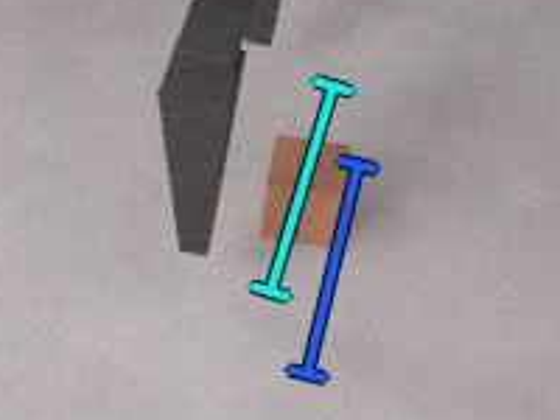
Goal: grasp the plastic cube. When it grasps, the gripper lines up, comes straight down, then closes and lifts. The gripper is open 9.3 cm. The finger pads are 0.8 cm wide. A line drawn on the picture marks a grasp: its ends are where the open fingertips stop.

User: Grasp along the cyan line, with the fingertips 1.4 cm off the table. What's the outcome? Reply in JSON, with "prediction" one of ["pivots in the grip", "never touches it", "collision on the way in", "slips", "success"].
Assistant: {"prediction": "success"}
